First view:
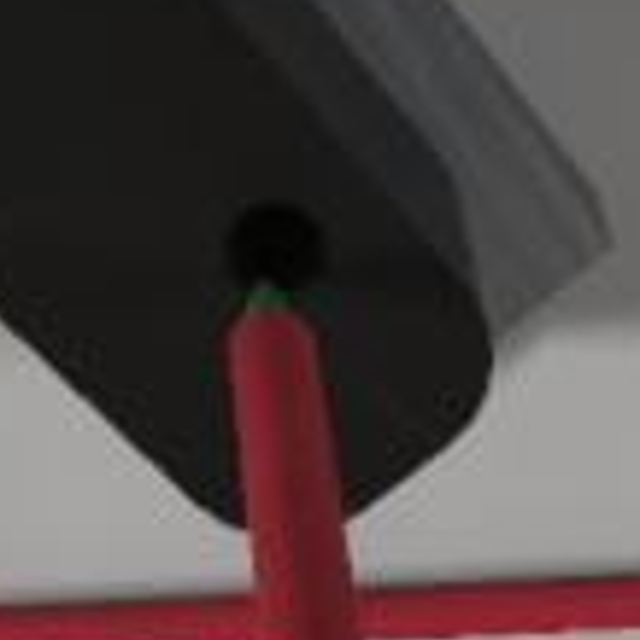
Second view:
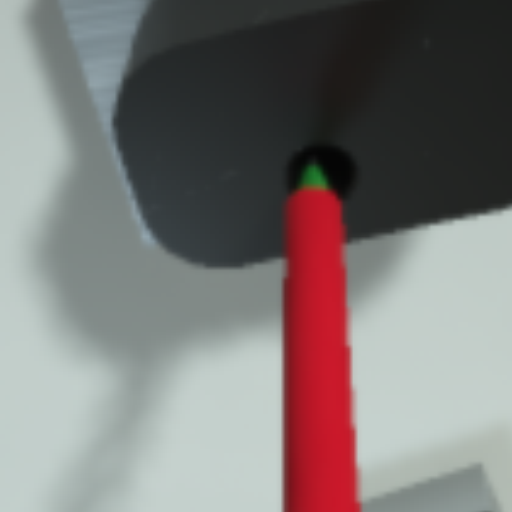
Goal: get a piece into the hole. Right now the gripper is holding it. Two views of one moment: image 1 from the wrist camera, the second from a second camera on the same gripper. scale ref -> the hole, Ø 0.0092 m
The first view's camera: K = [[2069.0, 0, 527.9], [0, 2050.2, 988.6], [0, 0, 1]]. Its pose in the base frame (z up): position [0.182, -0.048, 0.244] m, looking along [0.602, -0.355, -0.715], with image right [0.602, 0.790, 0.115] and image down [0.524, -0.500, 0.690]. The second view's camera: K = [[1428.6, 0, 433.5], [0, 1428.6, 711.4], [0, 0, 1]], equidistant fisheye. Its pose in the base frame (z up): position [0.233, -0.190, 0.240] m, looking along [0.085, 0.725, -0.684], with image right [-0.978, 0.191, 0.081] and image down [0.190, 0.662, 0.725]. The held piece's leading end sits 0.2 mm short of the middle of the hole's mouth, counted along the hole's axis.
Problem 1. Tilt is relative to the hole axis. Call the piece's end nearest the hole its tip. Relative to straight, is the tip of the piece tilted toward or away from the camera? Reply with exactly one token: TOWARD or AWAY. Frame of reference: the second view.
TOWARD

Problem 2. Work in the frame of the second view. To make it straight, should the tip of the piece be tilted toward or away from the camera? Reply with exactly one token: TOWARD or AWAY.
AWAY

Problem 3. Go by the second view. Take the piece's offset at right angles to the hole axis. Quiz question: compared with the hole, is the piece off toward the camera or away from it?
Toward it

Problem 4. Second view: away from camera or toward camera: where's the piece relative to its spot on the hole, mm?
toward camera, 2.5 mm
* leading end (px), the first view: (262, 277)
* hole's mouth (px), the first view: (278, 253)
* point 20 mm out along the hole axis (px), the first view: (284, 349)
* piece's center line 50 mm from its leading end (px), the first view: (298, 541)
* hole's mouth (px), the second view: (321, 176)
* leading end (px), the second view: (311, 161)
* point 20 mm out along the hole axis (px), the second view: (324, 238)
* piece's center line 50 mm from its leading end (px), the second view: (316, 355)
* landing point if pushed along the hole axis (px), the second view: (311, 161)
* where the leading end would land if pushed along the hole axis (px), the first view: (262, 277)
